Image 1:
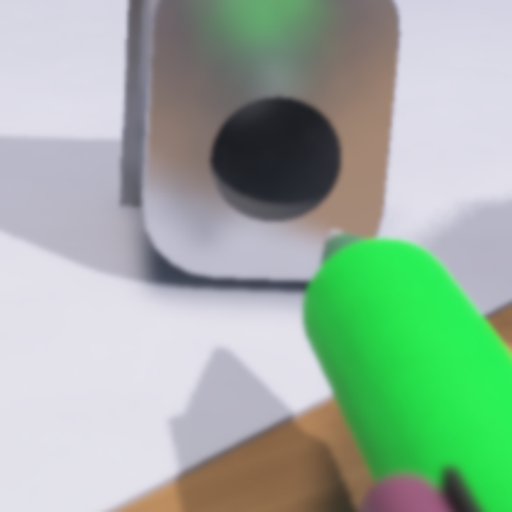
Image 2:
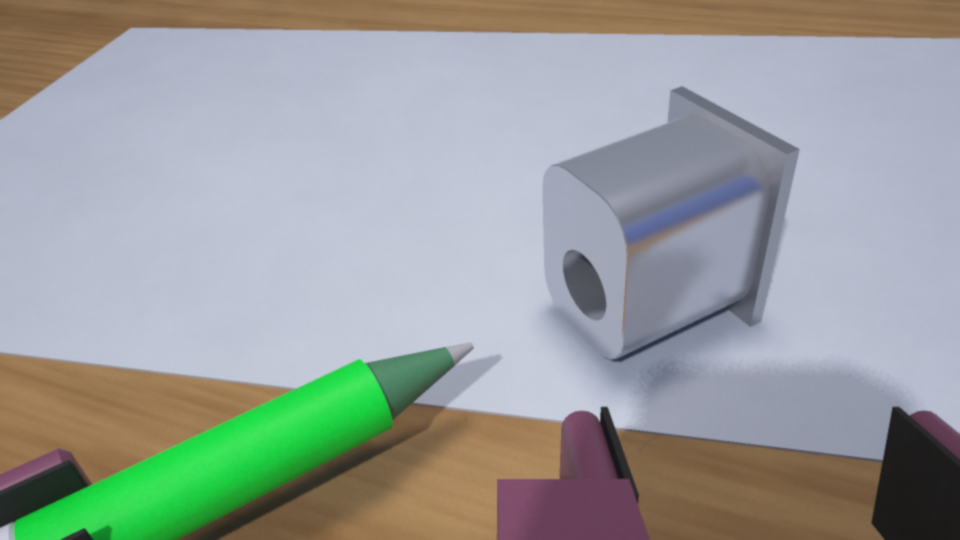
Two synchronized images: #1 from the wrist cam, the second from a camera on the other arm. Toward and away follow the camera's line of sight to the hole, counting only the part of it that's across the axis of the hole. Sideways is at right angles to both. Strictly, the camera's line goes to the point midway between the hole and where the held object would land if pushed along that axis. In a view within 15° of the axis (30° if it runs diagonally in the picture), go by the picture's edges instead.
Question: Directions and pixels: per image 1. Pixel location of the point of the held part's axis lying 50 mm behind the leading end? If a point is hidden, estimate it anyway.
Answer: [430, 395]

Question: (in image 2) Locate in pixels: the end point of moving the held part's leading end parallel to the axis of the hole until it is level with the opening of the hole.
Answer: [592, 293]

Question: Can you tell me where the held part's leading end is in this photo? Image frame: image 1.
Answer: [333, 235]

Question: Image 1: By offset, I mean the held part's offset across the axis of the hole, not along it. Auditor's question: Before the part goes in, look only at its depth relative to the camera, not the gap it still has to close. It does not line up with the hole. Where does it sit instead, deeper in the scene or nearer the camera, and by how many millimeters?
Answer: Deeper in the scene, 2 mm

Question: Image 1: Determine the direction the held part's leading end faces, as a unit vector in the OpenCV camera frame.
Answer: [0.00, -0.30, 0.95]

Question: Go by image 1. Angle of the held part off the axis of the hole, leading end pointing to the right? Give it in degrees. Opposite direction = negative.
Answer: -3

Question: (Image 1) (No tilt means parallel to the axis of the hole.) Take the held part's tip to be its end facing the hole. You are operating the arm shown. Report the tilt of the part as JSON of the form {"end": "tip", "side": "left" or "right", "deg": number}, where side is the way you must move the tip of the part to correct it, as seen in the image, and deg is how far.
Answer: {"end": "tip", "side": "right", "deg": 3}

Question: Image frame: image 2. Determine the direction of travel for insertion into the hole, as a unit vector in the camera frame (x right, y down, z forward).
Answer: [0.88, -0.35, 0.33]

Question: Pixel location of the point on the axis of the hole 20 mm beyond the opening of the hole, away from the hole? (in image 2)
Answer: [518, 313]

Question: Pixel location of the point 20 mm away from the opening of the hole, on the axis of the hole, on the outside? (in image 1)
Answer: [290, 199]

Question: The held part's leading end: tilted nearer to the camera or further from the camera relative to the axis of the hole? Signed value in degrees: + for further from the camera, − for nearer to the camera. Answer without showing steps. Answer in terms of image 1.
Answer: -2

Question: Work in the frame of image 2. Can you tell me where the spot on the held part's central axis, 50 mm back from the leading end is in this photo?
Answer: [280, 440]

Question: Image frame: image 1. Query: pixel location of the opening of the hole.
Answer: [275, 160]

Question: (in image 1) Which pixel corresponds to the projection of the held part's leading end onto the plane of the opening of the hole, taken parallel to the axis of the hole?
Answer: [300, 160]

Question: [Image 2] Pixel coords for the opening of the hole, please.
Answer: [583, 285]

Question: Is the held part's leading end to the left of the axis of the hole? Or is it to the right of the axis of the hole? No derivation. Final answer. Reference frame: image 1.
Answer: right

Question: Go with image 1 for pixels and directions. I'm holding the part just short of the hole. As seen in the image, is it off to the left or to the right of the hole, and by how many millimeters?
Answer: To the right, 3 mm

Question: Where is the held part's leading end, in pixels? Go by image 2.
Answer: [471, 345]

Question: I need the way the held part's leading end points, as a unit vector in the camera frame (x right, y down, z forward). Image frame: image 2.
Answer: [0.85, -0.39, 0.37]

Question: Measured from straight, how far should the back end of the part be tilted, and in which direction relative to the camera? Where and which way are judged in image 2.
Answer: 2°, away from the camera

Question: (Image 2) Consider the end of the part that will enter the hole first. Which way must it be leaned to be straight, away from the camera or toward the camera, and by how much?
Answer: Toward the camera, 2°
